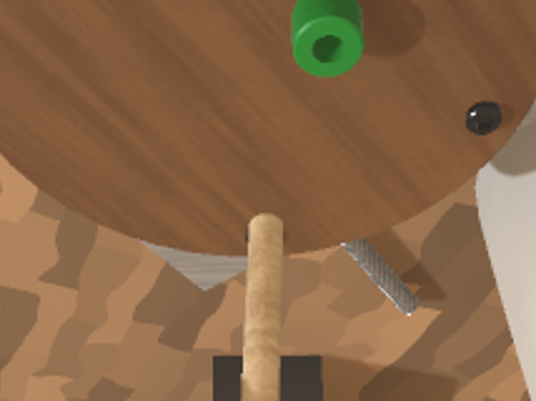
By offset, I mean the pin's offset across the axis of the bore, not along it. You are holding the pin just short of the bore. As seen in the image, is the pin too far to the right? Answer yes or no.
No

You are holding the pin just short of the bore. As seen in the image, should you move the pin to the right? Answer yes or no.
Yes

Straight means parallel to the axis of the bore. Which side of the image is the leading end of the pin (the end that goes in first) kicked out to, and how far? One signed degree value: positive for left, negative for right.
-2°

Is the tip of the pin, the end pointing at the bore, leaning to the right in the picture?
Yes

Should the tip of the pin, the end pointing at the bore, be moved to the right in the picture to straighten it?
No
